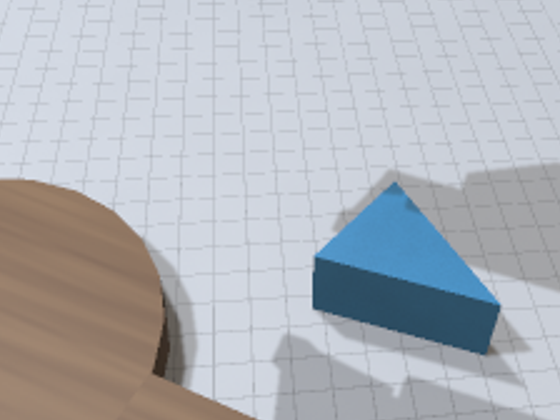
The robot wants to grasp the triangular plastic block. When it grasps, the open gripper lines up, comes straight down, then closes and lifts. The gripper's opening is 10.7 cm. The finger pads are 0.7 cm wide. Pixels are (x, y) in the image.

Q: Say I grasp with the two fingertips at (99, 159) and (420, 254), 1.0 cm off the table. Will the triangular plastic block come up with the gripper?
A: No.
